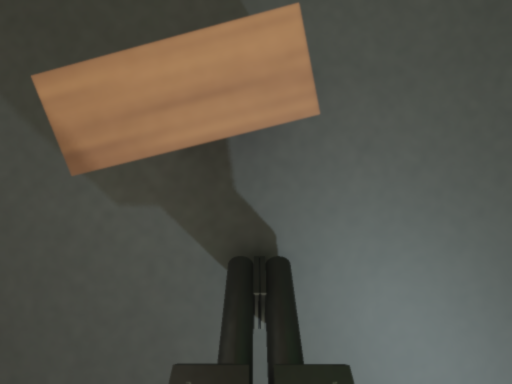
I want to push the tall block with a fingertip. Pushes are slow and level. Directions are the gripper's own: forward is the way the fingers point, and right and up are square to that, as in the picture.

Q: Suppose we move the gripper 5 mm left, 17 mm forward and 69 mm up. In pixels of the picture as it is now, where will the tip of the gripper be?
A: [246, 92]

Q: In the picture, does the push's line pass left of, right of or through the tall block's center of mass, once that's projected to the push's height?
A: Right of it

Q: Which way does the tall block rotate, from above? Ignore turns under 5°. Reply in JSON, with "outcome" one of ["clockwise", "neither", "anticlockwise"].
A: {"outcome": "anticlockwise"}
